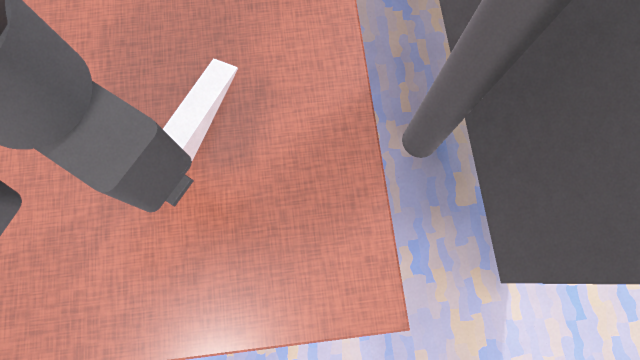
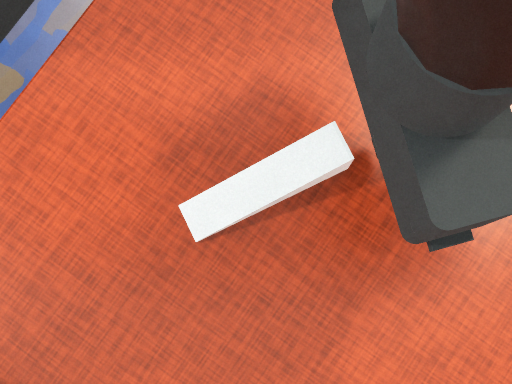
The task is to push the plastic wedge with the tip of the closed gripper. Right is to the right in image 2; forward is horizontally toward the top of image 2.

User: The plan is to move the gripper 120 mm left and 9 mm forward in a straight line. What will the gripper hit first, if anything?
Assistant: The plastic wedge
